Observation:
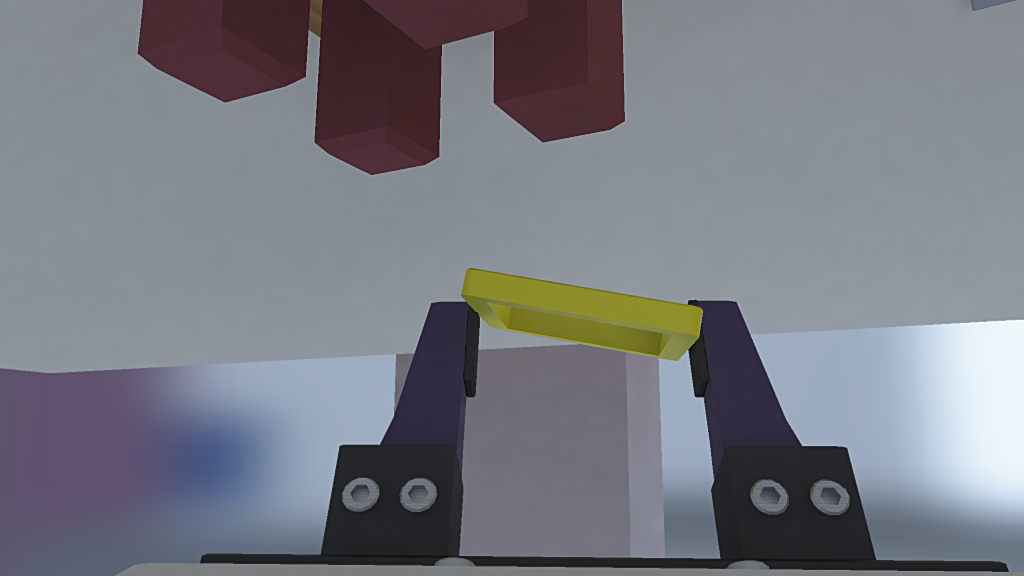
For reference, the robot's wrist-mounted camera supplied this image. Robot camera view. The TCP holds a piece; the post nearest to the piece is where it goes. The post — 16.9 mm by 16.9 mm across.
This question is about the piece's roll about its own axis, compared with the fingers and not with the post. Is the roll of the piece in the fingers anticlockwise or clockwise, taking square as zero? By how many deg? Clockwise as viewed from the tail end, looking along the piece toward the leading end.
4° anticlockwise

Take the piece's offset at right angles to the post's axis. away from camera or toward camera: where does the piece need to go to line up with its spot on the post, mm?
toward camera, 6.5 mm

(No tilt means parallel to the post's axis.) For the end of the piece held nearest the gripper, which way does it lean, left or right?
left

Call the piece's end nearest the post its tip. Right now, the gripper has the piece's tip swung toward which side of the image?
Right

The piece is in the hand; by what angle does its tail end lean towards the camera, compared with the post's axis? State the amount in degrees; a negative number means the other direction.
-1

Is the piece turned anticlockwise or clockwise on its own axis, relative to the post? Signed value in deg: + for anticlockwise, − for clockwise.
-21

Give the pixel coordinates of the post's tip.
[561, 123]

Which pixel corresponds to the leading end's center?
[584, 306]

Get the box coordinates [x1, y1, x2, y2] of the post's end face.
[509, 101, 610, 142]

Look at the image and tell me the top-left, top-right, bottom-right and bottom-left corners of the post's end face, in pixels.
[509, 116], [581, 101], [610, 129], [542, 142]

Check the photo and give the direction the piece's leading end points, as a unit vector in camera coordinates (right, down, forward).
[0.19, -0.97, 0.17]

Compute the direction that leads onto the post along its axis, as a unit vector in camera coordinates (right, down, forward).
[0.00, -0.98, 0.20]

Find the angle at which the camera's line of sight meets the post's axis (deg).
67

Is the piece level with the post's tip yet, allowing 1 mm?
no

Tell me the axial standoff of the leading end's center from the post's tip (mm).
30.5

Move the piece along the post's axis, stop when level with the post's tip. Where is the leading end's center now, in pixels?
[582, 137]
